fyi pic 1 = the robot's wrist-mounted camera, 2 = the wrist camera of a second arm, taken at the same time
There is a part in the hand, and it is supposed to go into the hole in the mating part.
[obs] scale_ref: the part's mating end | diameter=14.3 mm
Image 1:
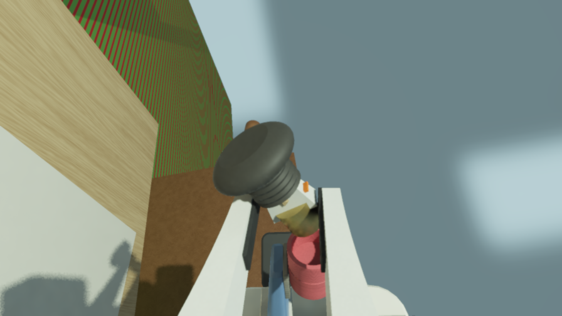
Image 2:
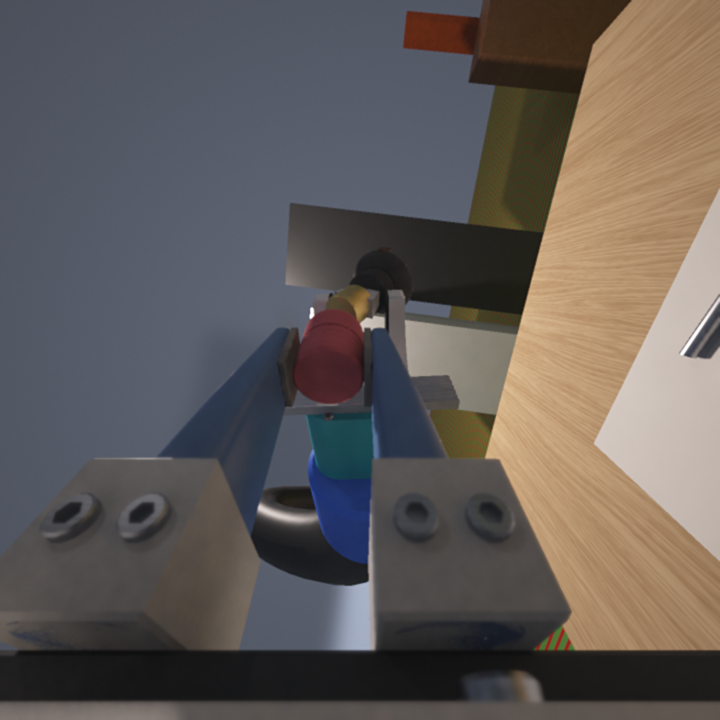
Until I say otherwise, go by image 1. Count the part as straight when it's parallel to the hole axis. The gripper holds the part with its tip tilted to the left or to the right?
The tip is tilted to the right.
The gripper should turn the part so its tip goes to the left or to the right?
So the tip goes to the left.
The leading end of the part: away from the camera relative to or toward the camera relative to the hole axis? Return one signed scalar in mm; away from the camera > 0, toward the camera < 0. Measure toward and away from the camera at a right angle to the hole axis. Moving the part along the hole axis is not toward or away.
2.5
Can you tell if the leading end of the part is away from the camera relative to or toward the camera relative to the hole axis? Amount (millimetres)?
2.5 mm away
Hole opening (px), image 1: (312, 245)
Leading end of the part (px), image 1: (307, 221)
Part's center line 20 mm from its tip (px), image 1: (278, 187)
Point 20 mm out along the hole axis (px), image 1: (312, 211)
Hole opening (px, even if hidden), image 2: (334, 335)
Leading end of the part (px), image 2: (340, 314)
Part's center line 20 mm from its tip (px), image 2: (366, 295)
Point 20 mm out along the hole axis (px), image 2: (338, 311)
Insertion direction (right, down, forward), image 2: [0.00, 0.55, -0.83]
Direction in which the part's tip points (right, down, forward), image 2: [-0.48, 0.51, -0.71]
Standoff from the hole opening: 11.7 mm
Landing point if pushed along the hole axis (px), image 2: (338, 329)
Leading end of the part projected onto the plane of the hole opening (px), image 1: (307, 240)
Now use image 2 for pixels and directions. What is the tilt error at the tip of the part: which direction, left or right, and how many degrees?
Left, 28°
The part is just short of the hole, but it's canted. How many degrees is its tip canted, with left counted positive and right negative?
+28°
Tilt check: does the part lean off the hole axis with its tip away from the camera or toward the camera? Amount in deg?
7° away
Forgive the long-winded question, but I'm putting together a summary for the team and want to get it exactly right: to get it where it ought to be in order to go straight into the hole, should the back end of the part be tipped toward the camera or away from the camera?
Away
